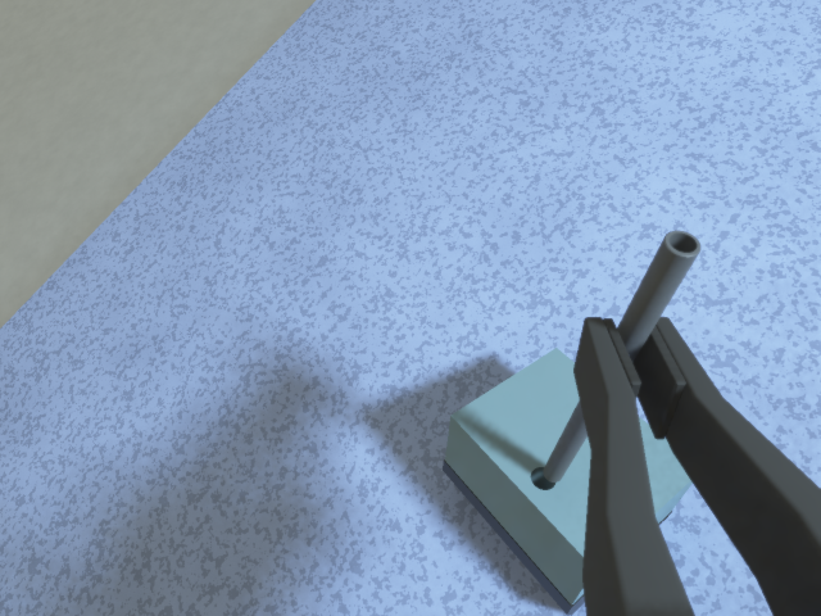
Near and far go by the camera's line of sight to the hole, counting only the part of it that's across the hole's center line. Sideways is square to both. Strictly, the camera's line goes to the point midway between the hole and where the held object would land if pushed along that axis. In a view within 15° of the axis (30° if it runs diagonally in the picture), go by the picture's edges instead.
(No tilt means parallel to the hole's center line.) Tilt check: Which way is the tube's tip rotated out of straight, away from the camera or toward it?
The tip is rotated 7° away from the camera.
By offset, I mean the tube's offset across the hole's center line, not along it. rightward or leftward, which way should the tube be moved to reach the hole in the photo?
leftward
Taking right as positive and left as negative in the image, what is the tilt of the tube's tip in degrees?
-3°
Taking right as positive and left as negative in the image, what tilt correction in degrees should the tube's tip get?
3°
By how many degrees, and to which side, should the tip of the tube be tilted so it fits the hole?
3° to the right
